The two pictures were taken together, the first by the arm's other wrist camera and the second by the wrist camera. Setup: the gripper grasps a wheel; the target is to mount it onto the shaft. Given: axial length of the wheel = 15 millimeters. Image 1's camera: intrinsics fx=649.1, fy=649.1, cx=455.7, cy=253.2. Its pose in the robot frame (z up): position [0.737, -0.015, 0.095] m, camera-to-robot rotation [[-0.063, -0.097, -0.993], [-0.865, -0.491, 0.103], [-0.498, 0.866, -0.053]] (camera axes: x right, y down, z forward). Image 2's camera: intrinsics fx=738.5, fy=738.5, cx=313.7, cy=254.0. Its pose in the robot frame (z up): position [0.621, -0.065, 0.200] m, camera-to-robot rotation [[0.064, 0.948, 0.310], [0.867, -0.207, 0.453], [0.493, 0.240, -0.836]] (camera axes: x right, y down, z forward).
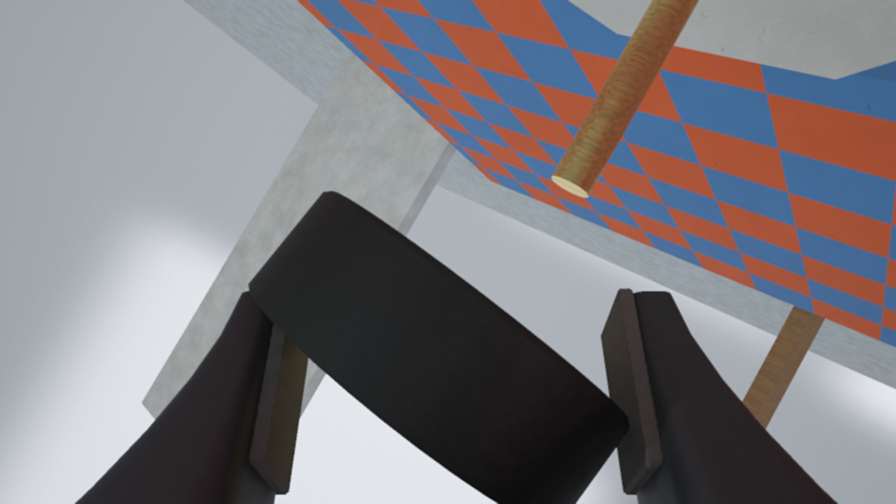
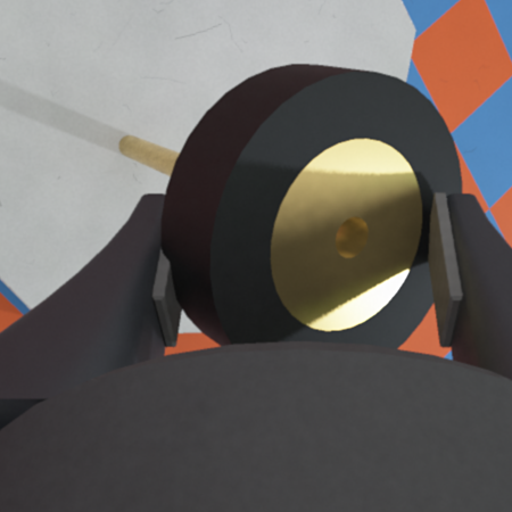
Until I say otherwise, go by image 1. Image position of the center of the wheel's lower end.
x=475, y=305

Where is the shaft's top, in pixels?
x=569, y=186

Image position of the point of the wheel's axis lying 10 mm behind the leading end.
x=428, y=366

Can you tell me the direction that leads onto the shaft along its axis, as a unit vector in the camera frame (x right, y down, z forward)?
[0.50, -0.87, 0.05]

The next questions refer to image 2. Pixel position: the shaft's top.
x=226, y=186

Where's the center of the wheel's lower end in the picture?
x=293, y=214

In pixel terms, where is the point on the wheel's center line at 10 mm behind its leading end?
x=331, y=229

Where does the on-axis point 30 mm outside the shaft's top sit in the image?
x=305, y=218

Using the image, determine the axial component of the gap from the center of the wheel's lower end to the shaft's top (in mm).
20

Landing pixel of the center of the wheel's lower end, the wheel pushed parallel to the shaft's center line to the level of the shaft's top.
x=243, y=193

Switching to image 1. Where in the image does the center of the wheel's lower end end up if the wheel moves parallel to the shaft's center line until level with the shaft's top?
x=550, y=172

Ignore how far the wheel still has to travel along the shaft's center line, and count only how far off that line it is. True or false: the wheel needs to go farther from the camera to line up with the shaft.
True

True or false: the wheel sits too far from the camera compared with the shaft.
False

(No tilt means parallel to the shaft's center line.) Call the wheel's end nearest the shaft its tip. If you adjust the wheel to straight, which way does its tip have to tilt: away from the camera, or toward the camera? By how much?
Toward the camera, 3 degrees

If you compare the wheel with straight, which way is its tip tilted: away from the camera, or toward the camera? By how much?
Away from the camera, 3 degrees

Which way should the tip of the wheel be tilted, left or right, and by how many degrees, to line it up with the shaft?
Left, 8 degrees
